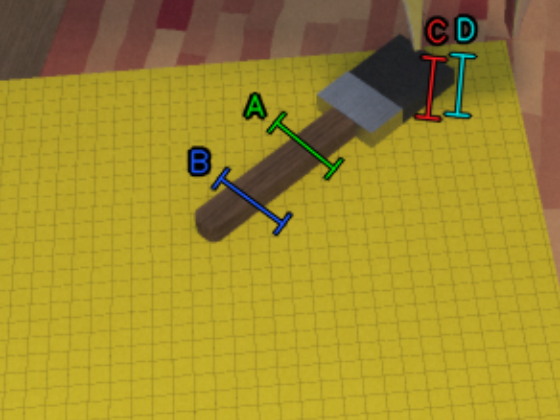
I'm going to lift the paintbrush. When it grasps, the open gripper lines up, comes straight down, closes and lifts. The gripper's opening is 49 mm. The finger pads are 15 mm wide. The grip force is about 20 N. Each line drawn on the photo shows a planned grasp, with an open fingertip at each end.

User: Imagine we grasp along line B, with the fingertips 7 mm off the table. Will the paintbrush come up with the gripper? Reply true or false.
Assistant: true
